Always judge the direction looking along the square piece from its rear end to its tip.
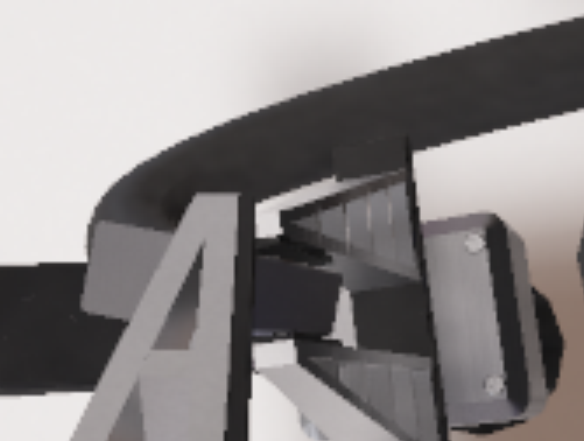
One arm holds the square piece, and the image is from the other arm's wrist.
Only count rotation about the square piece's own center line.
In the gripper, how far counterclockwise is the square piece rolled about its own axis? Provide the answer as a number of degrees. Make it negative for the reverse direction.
19
